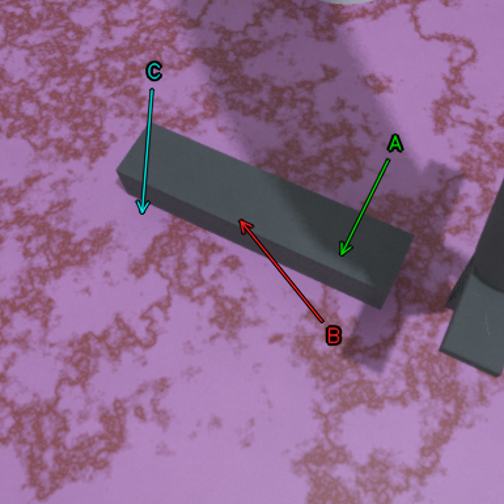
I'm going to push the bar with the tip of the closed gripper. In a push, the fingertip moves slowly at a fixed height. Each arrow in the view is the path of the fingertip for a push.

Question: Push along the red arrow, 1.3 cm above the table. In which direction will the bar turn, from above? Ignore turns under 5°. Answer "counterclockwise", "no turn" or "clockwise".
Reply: no turn
